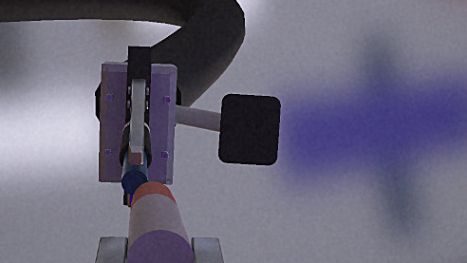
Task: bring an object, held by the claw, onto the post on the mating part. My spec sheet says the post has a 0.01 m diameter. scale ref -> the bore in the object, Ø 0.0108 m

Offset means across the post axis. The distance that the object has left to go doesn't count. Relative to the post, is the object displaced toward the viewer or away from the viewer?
Away from the viewer
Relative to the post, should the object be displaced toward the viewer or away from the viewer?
Toward the viewer
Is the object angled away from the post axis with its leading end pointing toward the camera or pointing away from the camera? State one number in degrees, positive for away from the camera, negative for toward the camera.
6
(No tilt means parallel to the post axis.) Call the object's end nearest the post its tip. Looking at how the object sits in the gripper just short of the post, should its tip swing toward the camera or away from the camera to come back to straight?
Its tip should swing 6° toward the camera.
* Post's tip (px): (134, 182)
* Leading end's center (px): (152, 201)
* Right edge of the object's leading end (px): (173, 200)
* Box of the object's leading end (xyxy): [132, 181, 173, 220]
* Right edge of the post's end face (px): (148, 182)
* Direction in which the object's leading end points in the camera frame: [-0.13, 0.08, 0.99]
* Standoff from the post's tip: 12.5 mm
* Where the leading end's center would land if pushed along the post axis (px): (152, 191)
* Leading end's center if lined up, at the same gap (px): (134, 192)
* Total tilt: 6°
